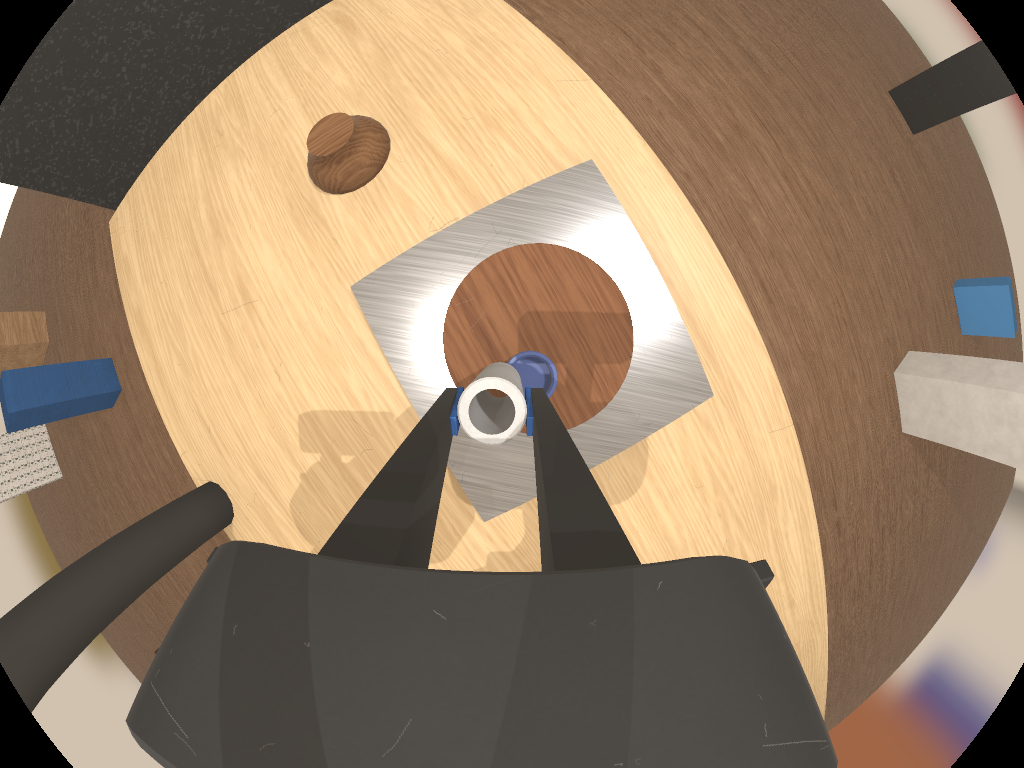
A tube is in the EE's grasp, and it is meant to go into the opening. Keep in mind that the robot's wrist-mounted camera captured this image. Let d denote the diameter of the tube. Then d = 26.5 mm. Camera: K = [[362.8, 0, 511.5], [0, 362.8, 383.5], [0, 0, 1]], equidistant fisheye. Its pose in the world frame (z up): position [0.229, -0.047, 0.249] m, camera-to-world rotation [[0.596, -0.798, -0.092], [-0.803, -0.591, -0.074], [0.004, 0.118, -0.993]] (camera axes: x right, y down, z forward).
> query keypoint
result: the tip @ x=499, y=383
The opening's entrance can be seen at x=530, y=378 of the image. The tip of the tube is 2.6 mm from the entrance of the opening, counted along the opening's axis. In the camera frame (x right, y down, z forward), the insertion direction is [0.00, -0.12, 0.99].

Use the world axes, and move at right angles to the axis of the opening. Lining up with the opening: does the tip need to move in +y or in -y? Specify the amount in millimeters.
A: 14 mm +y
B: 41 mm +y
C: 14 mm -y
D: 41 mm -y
C
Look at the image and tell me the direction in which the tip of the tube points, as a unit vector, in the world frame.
[0.01, 0.00, -1.00]
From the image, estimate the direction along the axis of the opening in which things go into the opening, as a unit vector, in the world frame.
[0.00, 0.00, -1.00]
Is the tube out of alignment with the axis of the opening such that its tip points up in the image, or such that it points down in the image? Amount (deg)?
Up, 0.2 degrees
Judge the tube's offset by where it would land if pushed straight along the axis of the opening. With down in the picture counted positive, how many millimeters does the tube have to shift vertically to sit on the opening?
-3 mm
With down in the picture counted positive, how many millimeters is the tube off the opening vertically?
3 mm
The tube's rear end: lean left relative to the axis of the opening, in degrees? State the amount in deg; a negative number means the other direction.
0.3
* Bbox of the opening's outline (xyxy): [509, 357, 551, 399]
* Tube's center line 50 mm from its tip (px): x=496, y=395
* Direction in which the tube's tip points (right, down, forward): [0.00, -0.12, 0.99]
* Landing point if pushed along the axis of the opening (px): x=499, y=382
